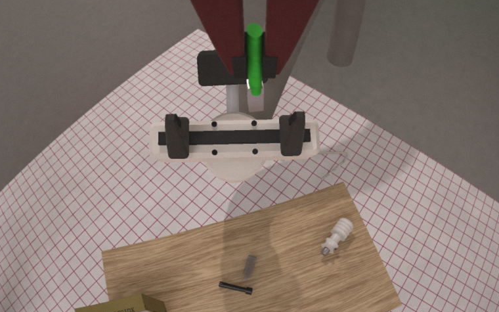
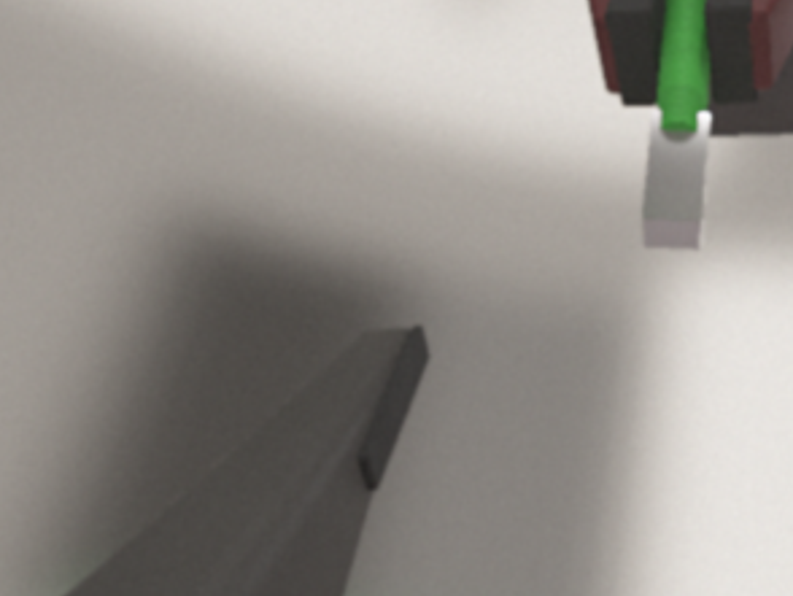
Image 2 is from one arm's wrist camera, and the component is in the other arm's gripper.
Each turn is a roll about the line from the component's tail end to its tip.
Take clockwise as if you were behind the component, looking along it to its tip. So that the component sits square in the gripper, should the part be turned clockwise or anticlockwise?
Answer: clockwise
